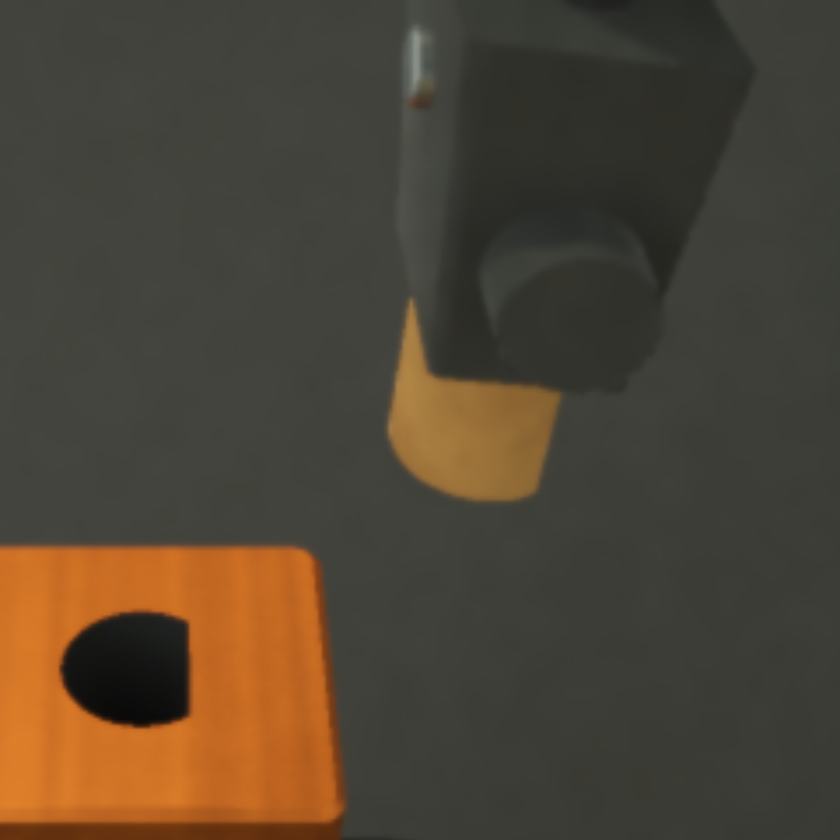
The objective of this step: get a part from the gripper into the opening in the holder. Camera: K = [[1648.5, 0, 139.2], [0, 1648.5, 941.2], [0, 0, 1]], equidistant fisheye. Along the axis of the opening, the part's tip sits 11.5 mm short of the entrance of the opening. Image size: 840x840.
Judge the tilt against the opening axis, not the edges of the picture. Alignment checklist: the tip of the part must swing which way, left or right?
right

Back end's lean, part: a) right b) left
a

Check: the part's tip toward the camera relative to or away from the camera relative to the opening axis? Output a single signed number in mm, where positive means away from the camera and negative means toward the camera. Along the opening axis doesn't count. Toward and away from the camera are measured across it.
1.5

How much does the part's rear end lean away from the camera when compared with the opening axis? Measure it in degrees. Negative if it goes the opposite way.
-1

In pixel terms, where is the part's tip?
(474, 446)

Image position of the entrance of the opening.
(141, 667)

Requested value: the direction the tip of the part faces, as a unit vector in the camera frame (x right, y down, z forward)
[-0.03, 0.55, 0.83]

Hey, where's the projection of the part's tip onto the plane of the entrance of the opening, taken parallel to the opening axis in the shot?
(433, 670)

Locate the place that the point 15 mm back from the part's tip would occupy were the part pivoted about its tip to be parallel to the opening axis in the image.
(537, 66)
